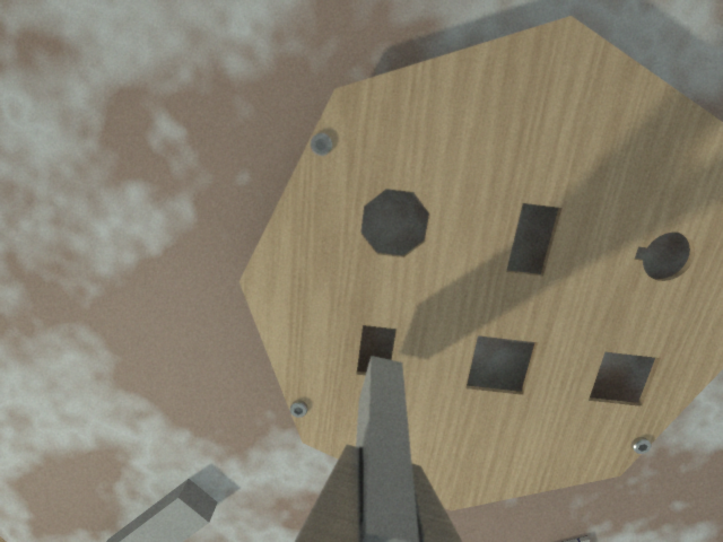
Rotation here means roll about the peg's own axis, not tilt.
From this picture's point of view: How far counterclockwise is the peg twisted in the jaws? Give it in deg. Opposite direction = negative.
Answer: 6.7

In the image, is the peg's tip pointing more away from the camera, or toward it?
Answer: away

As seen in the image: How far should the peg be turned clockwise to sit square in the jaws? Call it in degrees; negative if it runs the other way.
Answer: 6.7

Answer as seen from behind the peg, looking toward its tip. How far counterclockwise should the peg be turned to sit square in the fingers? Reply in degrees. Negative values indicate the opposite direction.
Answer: -6.7

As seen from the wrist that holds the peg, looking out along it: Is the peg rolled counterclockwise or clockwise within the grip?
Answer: counterclockwise
